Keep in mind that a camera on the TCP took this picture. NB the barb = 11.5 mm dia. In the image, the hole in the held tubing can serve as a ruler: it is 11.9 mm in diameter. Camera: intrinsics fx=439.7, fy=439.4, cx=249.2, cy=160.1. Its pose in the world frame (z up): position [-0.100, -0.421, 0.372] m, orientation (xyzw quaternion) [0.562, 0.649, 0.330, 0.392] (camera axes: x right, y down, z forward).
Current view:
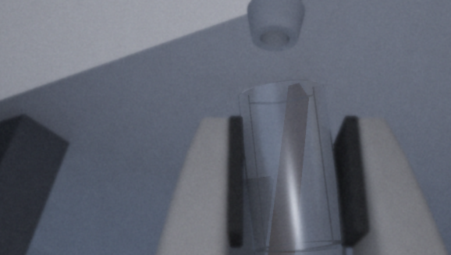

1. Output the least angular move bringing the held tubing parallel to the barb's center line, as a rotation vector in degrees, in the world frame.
[10, -10, -1]
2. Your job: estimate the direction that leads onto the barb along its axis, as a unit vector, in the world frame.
[-0.19, -0.09, -0.98]
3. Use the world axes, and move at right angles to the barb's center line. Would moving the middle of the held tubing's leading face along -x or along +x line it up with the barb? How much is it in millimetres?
1.9 mm +x
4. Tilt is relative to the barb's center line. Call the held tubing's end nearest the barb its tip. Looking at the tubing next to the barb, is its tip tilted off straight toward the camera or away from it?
Its tip is tilted off toward the camera.
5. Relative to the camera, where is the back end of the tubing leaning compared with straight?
Away from the camera
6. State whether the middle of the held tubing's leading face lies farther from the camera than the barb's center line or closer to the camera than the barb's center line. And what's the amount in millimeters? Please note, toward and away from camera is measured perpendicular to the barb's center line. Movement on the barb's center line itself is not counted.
1.8 mm closer
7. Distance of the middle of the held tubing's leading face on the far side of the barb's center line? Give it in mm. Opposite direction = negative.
-1.8
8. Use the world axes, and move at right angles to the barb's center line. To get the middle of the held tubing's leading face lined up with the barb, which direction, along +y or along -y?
-y
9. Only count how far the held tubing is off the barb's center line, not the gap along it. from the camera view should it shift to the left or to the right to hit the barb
to the left
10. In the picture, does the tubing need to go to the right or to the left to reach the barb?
It needs to go to the left.
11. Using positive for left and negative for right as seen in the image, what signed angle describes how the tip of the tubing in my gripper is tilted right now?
9°
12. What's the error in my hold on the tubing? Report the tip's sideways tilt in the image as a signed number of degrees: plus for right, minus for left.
-9°
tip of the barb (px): [274, 39]
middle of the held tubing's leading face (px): [280, 92]
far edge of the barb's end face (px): [274, 51]
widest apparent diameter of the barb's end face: 46 px
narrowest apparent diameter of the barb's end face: 26 px
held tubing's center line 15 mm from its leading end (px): [290, 175]
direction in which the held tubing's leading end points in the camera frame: [-0.11, -0.99, 0.12]
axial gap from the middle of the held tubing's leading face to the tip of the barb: 12.3 mm
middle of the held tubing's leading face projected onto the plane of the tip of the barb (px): [283, 33]
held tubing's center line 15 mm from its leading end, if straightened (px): [277, 173]
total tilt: 14°
